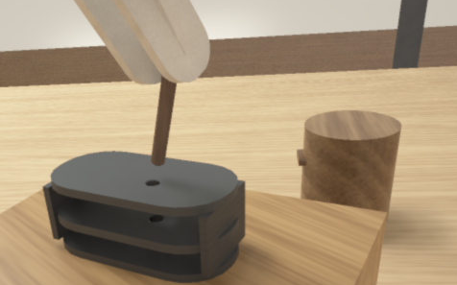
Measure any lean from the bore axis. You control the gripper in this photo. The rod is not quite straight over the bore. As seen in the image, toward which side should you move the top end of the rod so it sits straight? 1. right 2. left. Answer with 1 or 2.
2
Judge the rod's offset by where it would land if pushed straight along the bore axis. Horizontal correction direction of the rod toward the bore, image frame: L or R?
L
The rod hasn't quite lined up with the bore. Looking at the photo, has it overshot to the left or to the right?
It has overshot to the right.
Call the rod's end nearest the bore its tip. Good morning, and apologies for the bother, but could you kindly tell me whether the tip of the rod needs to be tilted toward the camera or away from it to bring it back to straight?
Toward
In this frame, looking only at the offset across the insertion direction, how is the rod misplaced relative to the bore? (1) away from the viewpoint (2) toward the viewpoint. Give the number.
1
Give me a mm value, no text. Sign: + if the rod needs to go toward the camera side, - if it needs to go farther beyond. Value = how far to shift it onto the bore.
2
